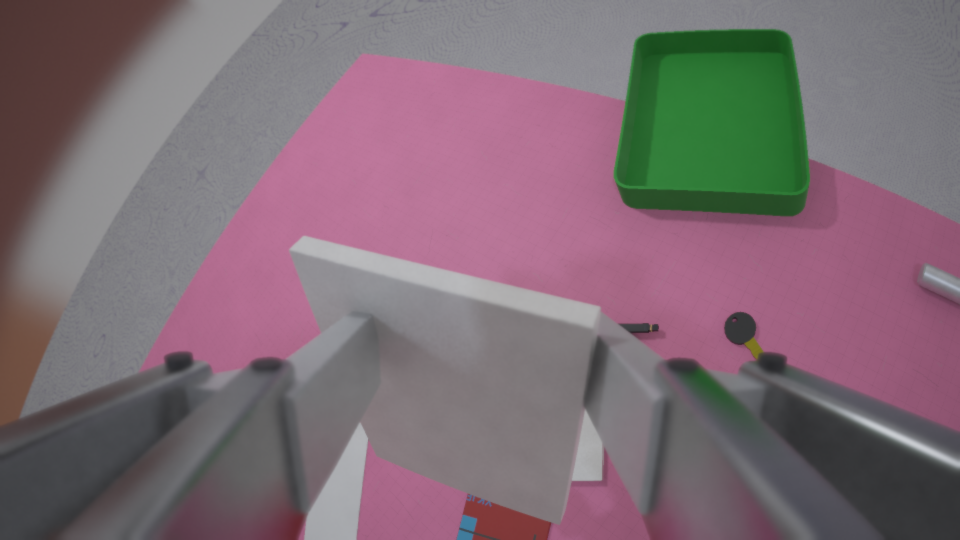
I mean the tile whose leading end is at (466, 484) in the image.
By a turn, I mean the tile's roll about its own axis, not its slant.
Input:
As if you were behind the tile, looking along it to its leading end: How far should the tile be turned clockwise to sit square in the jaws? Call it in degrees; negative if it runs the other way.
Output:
-24
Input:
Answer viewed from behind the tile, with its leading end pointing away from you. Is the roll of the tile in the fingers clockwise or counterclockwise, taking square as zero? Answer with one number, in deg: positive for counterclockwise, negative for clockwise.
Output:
-24
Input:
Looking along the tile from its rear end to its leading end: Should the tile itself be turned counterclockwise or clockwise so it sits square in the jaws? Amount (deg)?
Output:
counterclockwise, 24°
